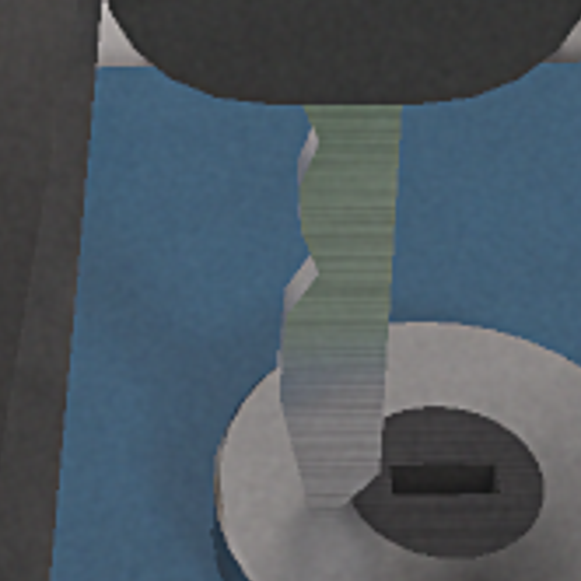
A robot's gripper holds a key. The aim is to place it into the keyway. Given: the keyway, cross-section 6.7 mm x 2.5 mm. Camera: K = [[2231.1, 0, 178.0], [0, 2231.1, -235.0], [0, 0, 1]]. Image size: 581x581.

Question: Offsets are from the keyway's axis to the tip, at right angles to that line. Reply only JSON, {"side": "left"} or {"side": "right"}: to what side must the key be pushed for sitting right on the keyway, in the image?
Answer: {"side": "right"}

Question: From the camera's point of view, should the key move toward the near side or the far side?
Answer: Toward the far side.

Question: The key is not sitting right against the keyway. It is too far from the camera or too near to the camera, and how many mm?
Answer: Too near to the camera, by 2.2 mm.

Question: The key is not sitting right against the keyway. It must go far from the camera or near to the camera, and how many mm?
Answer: Far from the camera, by 2.2 mm.
